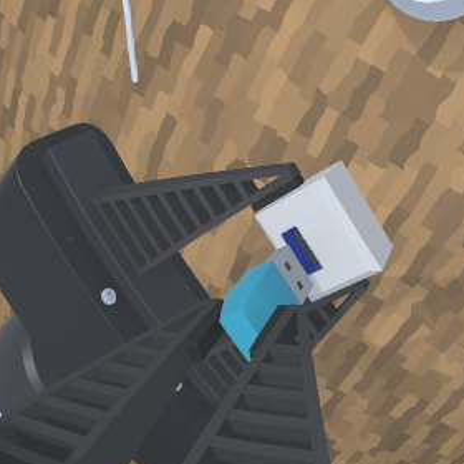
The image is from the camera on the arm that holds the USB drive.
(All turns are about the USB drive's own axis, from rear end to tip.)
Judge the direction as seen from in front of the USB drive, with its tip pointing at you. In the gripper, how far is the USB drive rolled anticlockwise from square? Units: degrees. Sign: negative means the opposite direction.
-27
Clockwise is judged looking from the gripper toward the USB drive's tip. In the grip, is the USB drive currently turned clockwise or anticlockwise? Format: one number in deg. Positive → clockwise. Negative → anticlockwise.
-27
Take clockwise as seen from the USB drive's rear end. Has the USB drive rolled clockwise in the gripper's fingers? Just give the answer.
no
